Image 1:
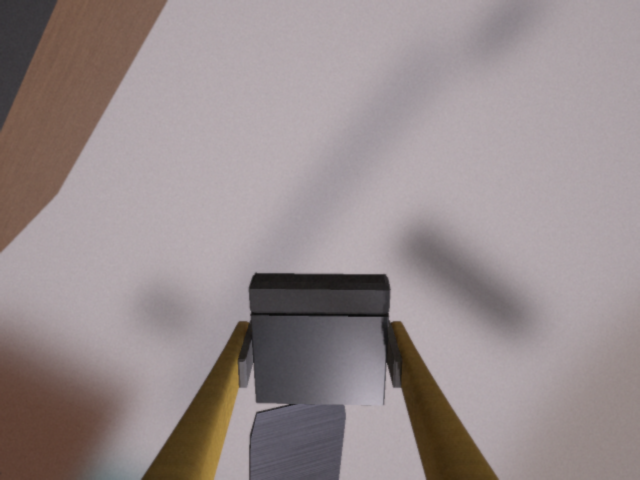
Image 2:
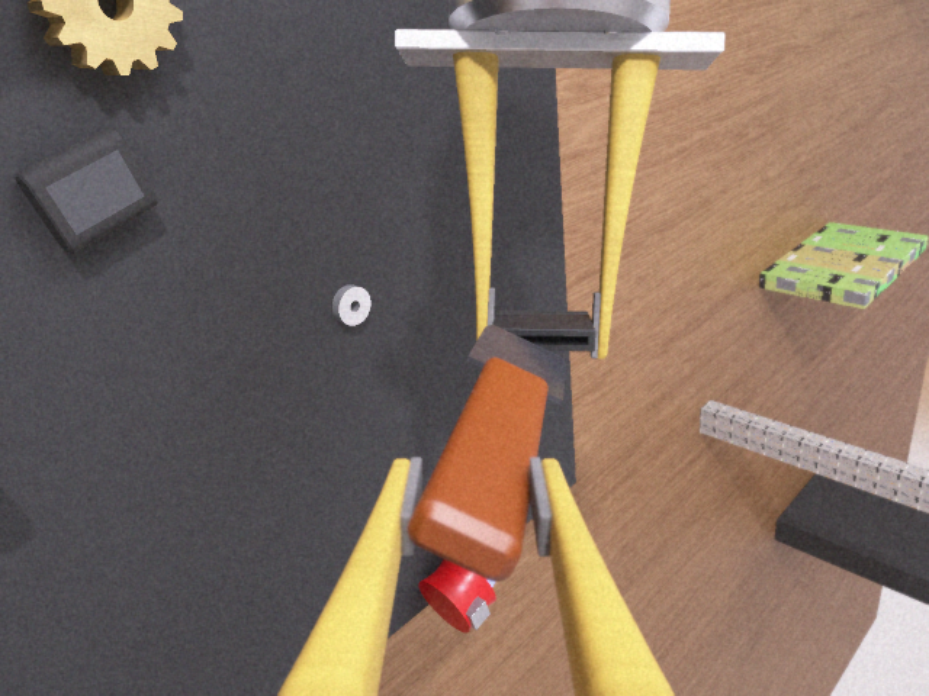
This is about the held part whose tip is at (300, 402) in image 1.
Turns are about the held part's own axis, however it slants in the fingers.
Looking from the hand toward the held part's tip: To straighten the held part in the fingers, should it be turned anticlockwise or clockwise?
anticlockwise
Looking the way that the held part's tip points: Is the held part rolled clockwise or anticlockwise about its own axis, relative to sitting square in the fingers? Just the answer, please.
clockwise
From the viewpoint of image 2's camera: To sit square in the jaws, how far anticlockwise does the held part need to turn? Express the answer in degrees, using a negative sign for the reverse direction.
+24
